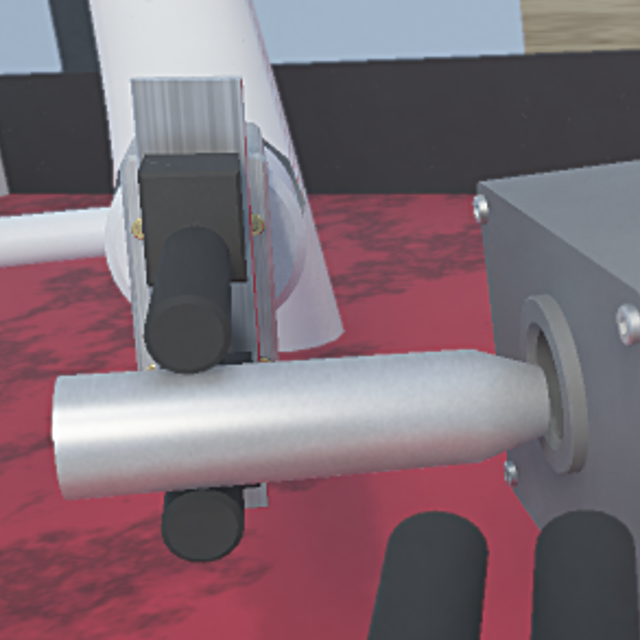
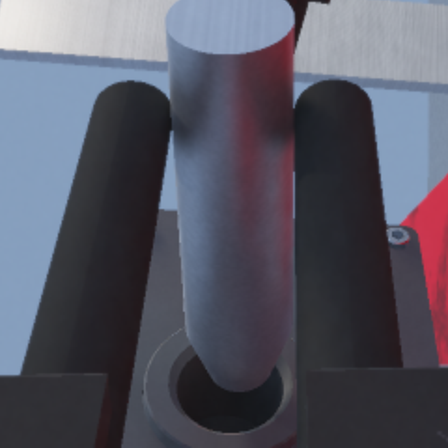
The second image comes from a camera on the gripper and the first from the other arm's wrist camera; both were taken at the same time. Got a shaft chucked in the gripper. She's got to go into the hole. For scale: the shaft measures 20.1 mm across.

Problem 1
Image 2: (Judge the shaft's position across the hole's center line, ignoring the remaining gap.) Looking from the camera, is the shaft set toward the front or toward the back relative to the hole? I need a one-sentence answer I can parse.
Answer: It is set toward the back.
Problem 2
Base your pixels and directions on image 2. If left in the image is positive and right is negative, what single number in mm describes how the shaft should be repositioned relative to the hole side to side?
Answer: +1.5 mm
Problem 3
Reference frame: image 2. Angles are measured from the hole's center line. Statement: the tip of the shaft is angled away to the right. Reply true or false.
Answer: true
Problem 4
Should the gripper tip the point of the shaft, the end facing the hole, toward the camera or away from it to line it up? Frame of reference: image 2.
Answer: Toward the camera
